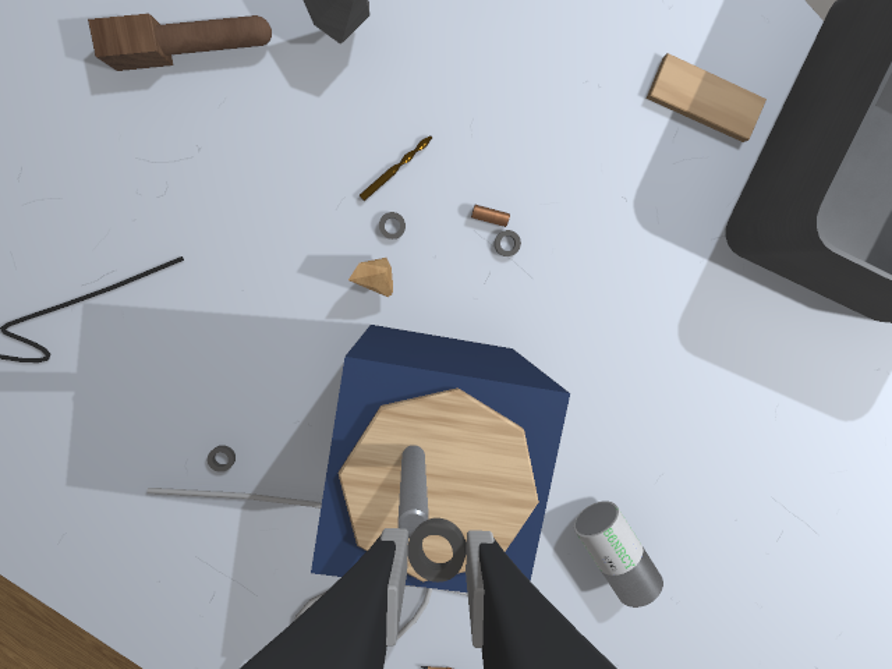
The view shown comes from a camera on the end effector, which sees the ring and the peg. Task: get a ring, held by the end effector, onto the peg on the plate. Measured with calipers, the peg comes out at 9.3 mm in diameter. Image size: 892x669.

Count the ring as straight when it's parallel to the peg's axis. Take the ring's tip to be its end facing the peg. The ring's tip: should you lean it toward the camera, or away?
toward

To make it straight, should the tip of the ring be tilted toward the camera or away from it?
The tip should be tilted 10° toward the camera.

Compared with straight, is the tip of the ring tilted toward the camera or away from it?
The tip is tilted 10° away from the camera.

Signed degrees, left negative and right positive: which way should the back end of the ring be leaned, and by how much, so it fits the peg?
+14°

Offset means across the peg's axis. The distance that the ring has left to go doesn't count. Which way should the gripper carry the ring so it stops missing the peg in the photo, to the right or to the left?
It should carry it to the left.

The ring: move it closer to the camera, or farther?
Closer
